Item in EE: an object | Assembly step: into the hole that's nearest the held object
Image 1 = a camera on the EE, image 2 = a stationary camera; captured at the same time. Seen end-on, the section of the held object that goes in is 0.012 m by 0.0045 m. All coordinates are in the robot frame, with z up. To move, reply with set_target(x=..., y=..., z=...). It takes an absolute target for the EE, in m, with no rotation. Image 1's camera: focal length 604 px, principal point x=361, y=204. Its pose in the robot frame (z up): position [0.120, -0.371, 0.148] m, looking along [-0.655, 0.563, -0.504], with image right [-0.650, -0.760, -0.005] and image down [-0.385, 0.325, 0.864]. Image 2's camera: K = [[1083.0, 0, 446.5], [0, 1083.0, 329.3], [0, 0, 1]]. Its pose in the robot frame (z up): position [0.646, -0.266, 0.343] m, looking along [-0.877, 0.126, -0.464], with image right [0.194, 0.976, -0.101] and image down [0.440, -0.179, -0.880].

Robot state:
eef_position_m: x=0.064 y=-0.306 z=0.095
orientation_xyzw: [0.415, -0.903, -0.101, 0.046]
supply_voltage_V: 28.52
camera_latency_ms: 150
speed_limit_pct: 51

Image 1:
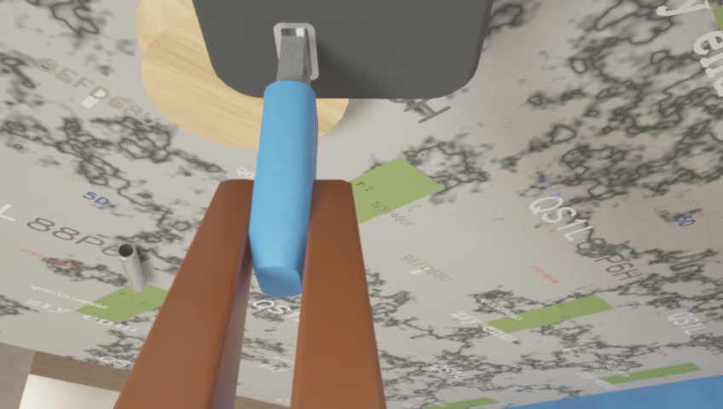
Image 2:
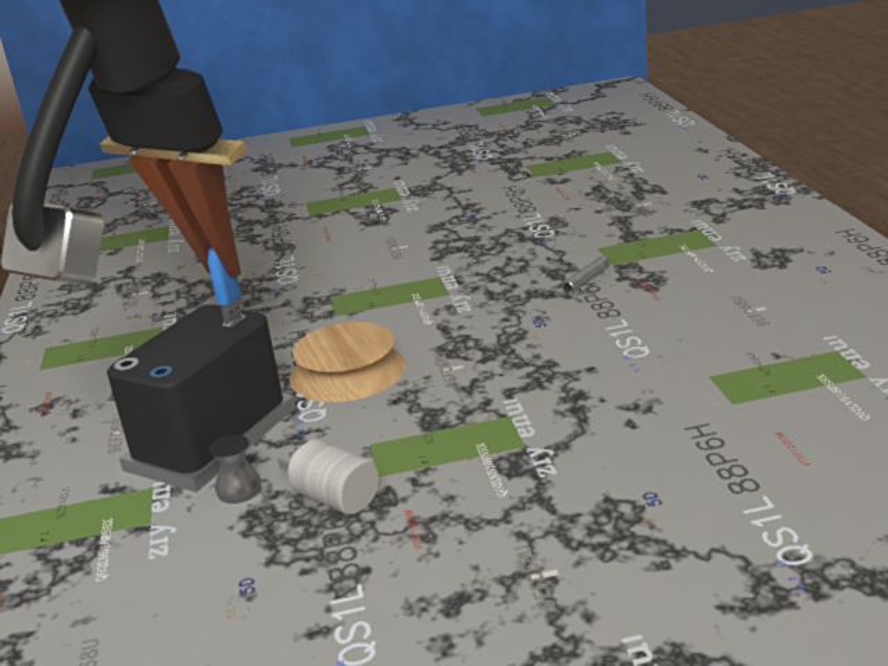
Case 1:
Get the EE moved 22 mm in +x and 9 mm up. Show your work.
Now at x=0.064 y=-0.306 z=0.095
Move by x=0.022 y=0.000 z=0.009
x: 0.064 + 0.022 = 0.086
y: -0.306 + 0.000 = -0.306
z: 0.095 + 0.009 = 0.104
Answer: set_target(x=0.086, y=-0.306, z=0.104)
